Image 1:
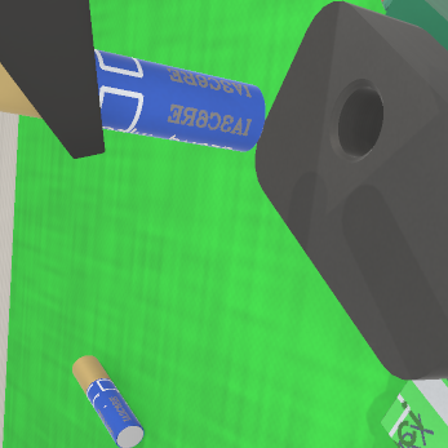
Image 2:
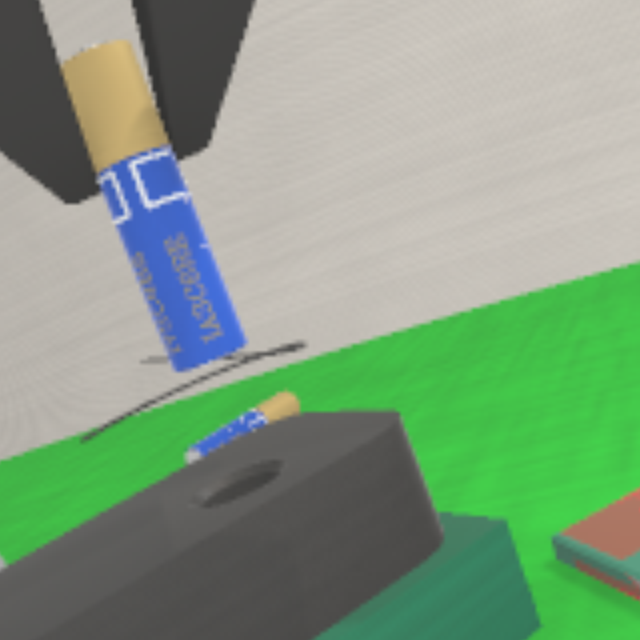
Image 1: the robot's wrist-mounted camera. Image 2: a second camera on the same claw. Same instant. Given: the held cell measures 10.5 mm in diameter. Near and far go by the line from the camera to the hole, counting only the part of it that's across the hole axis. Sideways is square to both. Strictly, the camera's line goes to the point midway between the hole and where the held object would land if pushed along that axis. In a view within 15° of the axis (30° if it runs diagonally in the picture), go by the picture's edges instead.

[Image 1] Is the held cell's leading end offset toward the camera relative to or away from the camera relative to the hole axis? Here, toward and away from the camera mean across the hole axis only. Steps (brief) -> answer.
Image 1: tip at [249, 119], hole at [355, 121]
Image 2: tip at [211, 359], hole at [237, 483]
Let g be the gap along the axis, d the offset away from image 1's camera, and s the offset downward in image 1
s ≈ 3.0 mm
In image 1 it looks 17.0 mm out along the axis: 0.76 g + 0.64 d - 0.01 s = 17.0
In image 2 it looks 3.4 mm across the axis (right is positive): 0.66 d - 0.75 s = 3.4
Solving: g = 15.2 mm, d = 8.6 mm
Answer: Away

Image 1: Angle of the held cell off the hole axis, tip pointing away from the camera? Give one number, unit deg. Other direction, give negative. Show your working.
If it were straight, the held cell would be seen about 57° from end-on
It's seen about 58° from end-on
Its back end leans 58 - 57 = 1° away from the camera, so its tip points toward the camera
Answer: -1

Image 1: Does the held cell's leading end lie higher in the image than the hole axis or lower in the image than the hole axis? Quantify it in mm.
Lower, 3.0 mm
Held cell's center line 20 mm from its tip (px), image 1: [136, 96]
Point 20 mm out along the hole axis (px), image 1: [255, 99]
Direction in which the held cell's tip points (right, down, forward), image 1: [0.81, -0.03, 0.58]
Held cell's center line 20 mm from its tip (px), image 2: [156, 219]
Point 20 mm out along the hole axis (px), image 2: [175, 338]
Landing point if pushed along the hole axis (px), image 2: [254, 459]
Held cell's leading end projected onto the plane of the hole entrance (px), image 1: [319, 133]
